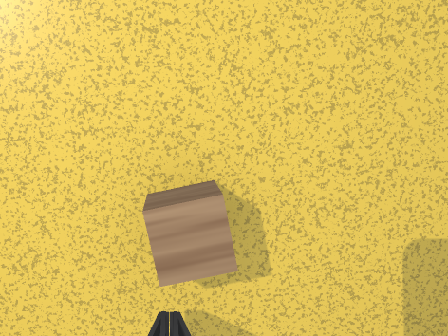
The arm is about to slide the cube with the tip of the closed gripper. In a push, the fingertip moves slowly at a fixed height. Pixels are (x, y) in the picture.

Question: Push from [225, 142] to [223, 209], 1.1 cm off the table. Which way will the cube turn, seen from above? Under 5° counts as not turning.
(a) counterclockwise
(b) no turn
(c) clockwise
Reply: c
